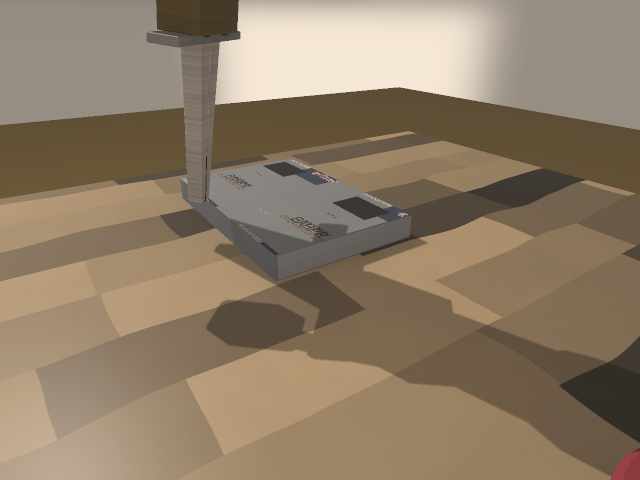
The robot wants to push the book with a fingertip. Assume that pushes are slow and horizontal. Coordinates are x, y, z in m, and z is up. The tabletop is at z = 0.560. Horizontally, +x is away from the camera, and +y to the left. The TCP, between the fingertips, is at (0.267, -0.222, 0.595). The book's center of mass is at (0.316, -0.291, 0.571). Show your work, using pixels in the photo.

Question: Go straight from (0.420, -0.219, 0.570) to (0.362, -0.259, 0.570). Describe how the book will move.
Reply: Center of mass: (285, 205)
Path: (230, 171) to (258, 189)
The line of the push goes through the center of mass.
That leaves almost no lever to turn it.
Answer: It slides along with almost no turn.
